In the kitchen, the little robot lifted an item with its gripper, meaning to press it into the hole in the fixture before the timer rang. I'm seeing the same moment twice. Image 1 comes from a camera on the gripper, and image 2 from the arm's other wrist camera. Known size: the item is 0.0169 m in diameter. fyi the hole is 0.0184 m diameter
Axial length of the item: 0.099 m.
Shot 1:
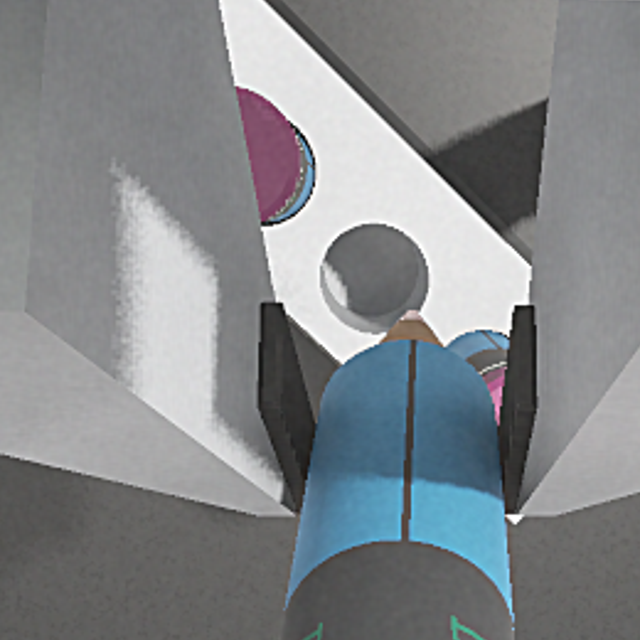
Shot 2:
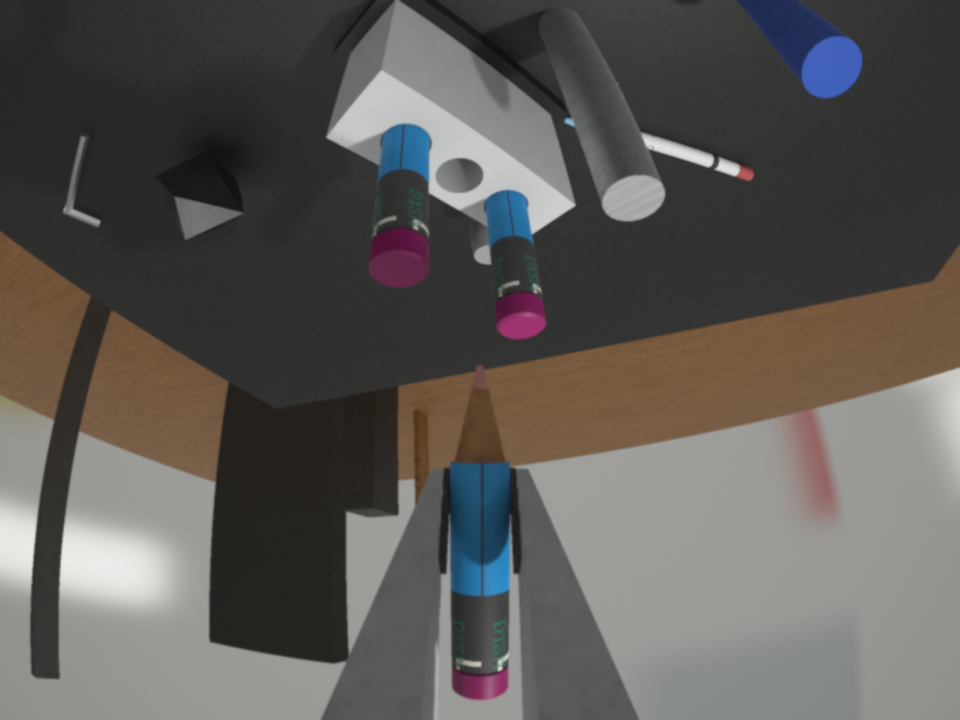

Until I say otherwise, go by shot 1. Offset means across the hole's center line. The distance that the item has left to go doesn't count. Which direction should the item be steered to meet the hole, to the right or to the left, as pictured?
It should be steered to the left.
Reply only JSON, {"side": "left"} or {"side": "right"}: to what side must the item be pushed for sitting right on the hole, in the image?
{"side": "left"}
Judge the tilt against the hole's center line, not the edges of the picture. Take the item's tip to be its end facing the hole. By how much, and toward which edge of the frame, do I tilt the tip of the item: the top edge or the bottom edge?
16.9° toward the bottom edge
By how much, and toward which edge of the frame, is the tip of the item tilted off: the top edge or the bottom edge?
16.9° toward the top edge
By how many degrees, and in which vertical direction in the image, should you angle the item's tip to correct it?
16.9° down
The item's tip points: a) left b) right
b
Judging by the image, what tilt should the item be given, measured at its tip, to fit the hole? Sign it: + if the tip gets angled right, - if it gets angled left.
-3.6°
